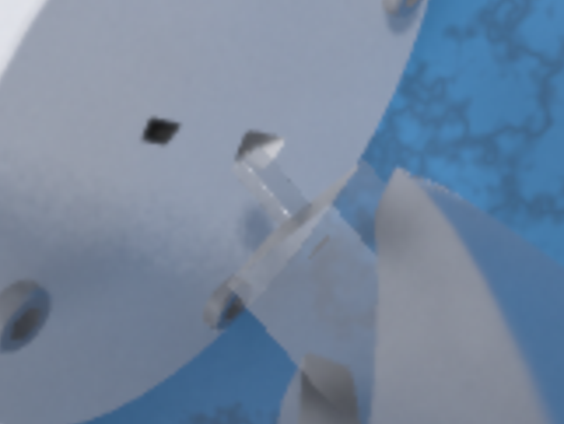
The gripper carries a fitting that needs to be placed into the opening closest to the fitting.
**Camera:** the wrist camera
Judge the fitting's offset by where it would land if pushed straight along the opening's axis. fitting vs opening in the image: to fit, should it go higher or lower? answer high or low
low
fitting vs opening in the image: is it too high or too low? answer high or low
high
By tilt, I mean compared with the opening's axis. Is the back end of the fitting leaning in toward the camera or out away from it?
away
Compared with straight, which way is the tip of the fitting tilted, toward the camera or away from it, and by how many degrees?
Toward the camera, 26.2°
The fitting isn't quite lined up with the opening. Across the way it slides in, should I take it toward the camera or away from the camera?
away
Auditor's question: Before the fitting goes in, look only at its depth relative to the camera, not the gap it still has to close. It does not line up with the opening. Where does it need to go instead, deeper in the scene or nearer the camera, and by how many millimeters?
Deeper in the scene, 2 mm
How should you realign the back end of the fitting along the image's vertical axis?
Tilt it up
